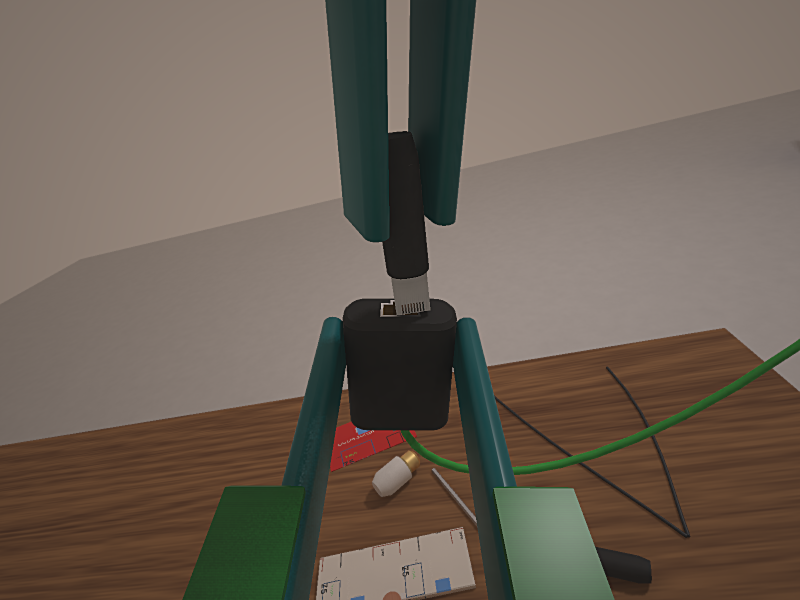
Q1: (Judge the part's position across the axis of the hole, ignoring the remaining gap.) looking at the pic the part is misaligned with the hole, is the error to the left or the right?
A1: to the right
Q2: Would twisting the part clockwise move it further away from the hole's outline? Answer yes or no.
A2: No
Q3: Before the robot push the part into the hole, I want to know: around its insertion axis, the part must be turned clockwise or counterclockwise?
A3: Clockwise
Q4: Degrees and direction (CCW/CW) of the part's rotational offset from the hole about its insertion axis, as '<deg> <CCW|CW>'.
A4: 5 CCW
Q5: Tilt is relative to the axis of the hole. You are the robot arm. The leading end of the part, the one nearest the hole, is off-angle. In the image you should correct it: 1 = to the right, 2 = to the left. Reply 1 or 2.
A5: 2
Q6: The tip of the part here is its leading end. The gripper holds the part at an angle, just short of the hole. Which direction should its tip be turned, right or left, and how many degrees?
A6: Left, 7 degrees
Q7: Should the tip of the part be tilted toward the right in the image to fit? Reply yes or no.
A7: no
